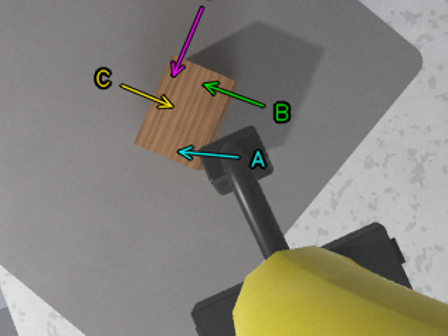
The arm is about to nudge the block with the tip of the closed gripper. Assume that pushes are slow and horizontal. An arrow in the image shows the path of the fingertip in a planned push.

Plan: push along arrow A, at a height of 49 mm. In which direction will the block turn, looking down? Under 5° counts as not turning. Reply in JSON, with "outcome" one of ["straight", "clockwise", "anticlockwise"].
{"outcome": "clockwise"}
